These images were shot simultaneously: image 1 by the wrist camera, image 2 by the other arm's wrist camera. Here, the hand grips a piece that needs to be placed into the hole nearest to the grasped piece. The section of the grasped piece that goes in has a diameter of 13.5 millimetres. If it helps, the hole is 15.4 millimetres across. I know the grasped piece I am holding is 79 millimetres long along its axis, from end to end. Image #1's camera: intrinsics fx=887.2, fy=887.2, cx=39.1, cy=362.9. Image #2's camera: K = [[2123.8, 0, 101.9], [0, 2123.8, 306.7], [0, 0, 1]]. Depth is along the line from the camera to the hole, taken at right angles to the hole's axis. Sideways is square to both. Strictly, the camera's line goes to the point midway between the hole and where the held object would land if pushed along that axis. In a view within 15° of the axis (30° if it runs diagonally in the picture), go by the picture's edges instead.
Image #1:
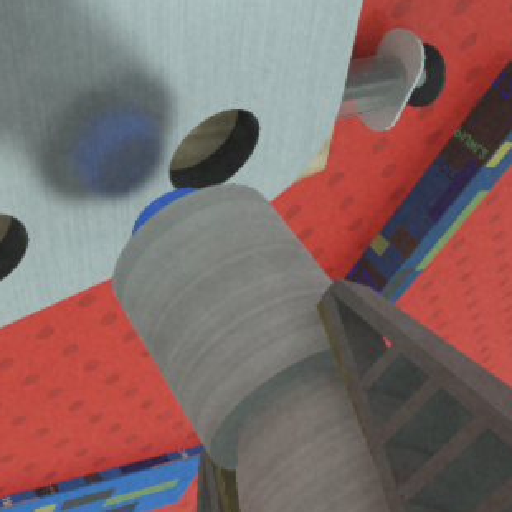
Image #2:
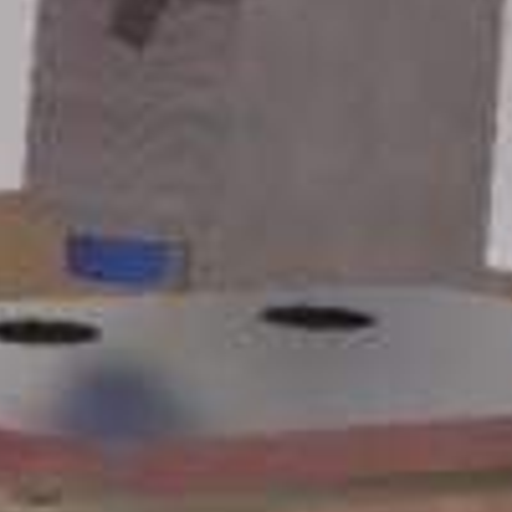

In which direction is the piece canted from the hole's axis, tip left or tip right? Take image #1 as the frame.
right
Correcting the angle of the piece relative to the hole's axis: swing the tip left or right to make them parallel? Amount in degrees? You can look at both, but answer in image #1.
left, 2 degrees
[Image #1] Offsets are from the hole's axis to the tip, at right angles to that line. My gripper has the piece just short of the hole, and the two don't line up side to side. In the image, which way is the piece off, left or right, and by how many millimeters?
Left, 11.4 mm
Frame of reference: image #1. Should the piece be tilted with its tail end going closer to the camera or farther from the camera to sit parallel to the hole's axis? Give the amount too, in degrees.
farther, 2 degrees
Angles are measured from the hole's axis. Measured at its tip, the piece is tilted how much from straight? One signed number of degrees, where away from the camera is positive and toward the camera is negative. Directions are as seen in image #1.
+2°
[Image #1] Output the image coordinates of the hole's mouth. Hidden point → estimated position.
(214,153)
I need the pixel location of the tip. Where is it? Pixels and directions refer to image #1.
(170,221)
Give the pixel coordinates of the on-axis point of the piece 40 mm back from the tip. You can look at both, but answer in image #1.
(314,431)
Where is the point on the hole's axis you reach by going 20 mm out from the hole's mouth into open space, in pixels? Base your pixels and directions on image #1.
(288,240)
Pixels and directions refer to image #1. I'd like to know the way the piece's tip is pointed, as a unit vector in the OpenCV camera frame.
[-0.37, -0.75, 0.55]
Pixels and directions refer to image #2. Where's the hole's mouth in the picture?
(39,331)
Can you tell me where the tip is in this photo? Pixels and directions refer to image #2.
(114,275)
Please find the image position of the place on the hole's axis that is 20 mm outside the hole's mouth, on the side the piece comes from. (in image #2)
(44,175)
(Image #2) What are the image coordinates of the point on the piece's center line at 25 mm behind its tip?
(132,82)
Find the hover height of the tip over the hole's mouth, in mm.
6.3 mm
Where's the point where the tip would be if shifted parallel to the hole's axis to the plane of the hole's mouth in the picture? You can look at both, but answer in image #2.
(112,322)
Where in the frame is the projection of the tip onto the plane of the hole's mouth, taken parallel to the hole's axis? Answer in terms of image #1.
(150,194)
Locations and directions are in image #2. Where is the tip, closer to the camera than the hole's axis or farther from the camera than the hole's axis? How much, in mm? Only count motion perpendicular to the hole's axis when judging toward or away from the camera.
farther, 6.9 mm
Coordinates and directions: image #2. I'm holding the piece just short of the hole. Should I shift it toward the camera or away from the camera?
I should shift it toward the camera.
